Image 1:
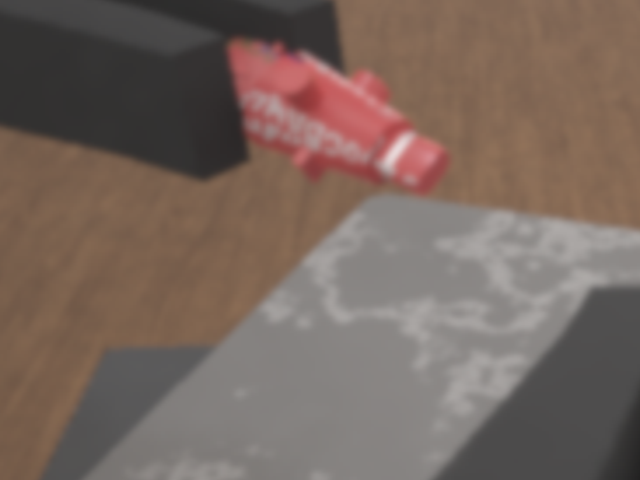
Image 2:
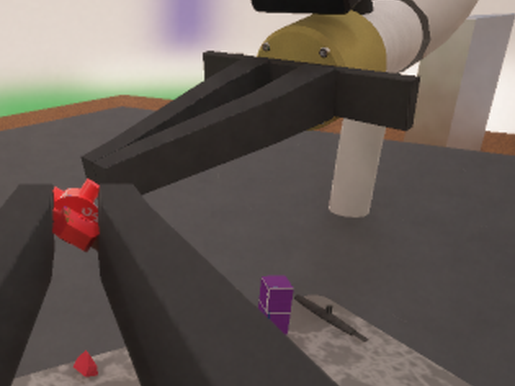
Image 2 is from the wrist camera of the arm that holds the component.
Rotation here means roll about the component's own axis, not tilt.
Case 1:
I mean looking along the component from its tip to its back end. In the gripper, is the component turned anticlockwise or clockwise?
Anticlockwise
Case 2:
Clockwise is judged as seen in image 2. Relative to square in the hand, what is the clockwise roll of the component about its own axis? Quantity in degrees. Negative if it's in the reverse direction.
31
